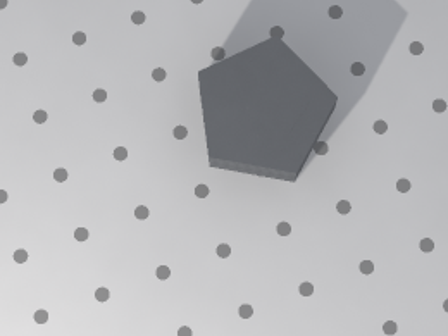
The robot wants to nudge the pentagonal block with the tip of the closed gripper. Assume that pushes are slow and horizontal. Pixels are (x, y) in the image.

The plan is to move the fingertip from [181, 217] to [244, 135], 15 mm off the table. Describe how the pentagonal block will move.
It slides along with almost no turn.
